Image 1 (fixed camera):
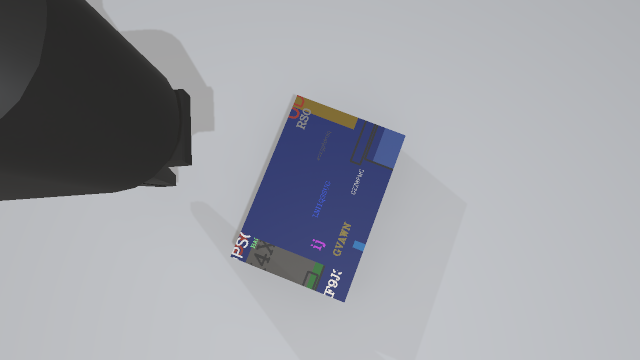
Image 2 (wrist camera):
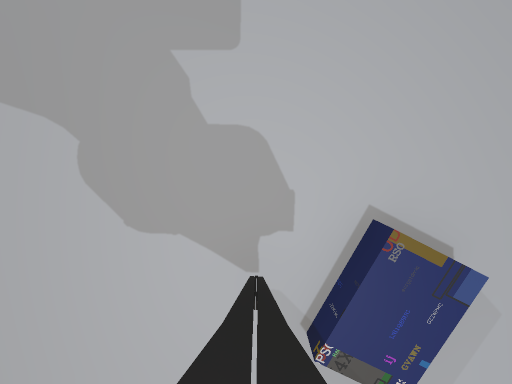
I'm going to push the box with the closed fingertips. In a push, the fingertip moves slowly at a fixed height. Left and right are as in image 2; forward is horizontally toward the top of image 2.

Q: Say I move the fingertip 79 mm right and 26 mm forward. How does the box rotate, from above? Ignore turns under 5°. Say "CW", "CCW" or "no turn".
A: CW

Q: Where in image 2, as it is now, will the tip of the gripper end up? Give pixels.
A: (394, 237)

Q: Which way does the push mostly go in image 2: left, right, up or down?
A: right
